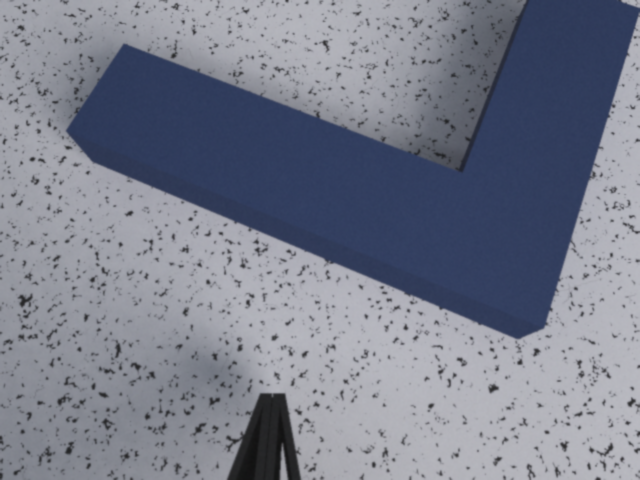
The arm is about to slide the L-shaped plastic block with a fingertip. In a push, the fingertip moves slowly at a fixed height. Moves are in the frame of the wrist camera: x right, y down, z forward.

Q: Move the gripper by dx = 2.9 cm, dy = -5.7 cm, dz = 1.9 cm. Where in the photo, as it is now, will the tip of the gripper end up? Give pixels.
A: [390, 174]

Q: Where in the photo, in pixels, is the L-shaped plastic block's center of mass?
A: [398, 156]

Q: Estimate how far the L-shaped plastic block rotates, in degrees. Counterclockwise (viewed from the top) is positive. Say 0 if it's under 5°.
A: 0

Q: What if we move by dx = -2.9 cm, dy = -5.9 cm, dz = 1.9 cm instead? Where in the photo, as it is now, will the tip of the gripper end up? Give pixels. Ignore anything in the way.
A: [171, 165]

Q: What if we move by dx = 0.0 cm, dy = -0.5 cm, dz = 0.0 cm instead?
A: [274, 389]
